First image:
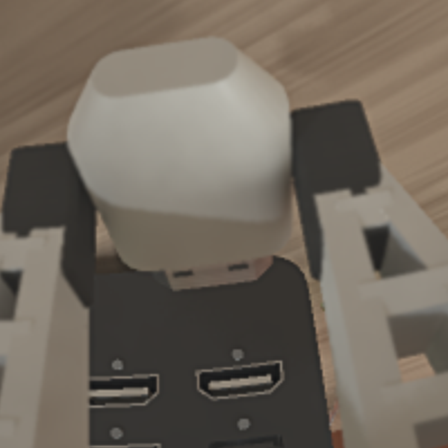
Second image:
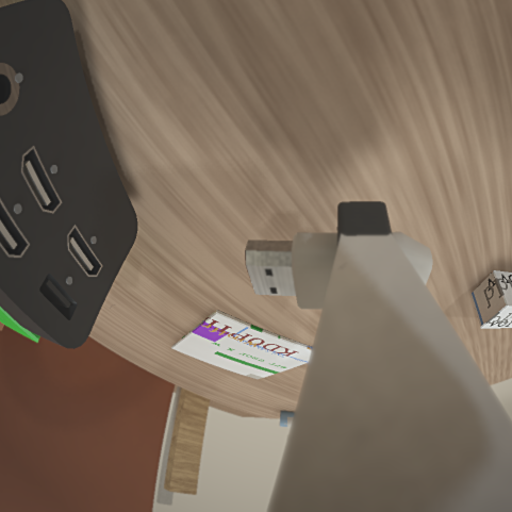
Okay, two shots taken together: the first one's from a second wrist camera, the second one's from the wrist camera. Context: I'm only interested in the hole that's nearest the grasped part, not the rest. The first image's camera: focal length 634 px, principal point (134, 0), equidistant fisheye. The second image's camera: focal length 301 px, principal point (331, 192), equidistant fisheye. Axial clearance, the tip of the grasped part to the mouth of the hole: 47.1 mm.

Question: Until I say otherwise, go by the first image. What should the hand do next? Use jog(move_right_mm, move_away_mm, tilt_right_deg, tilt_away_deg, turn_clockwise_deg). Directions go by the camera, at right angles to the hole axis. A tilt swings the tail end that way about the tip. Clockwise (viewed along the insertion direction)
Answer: jog(-0.1, 0.0, 0, 0, 0)
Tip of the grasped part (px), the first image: (213, 269)
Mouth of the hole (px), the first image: (240, 381)
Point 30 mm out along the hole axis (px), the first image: (225, 322)
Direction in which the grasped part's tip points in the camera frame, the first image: [0.20, 0.77, 0.60]
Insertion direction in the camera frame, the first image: [0.21, 0.77, 0.60]
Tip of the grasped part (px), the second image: (252, 271)
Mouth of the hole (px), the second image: (83, 254)
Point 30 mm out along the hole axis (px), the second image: (177, 266)
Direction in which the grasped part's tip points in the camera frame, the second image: [-1.00, 0.00, 0.00]
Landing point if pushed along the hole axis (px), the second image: (84, 255)
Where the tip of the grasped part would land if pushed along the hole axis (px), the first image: (240, 381)
